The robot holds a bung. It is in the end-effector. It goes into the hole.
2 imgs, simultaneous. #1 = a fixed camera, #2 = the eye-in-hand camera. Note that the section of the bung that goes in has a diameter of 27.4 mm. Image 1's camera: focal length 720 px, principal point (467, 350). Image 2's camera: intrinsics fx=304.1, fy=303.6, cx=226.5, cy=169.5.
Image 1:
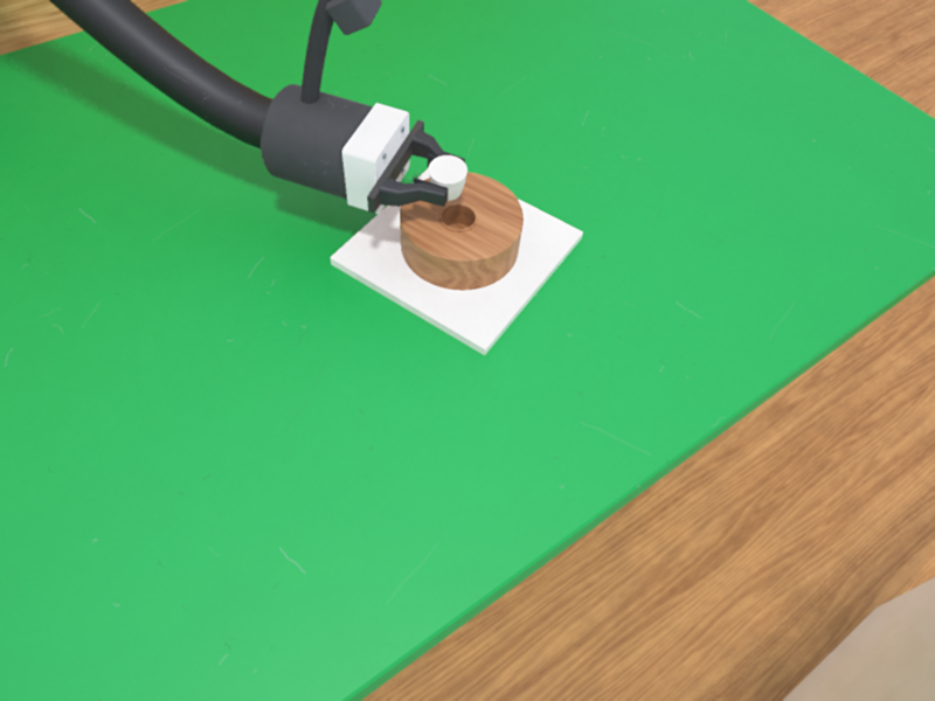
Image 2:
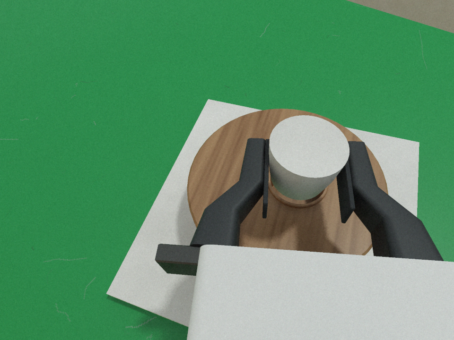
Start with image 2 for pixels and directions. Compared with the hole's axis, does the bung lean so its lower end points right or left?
Left
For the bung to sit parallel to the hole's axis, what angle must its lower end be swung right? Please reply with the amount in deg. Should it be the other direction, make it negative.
+3
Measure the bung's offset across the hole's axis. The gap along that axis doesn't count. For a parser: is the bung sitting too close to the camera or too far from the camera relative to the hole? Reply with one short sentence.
It is too close to the camera.
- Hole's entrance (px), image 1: (458, 216)
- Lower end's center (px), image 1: (447, 189)
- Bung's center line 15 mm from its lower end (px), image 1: (447, 176)
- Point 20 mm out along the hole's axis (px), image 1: (459, 198)
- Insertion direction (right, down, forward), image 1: [-0.06, 0.57, 0.82]
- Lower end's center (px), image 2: (297, 176)
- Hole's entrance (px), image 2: (297, 179)
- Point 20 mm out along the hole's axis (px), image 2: (303, 156)
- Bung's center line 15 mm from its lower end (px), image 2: (305, 155)
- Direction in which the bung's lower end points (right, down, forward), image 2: [0.00, 0.55, 0.83]
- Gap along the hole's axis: 22 mm
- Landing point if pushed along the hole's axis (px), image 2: (292, 199)
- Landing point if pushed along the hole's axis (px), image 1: (446, 210)
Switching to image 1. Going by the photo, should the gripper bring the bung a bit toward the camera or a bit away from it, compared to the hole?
A bit toward the camera, 7 mm.
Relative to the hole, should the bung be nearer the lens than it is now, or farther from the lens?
Nearer
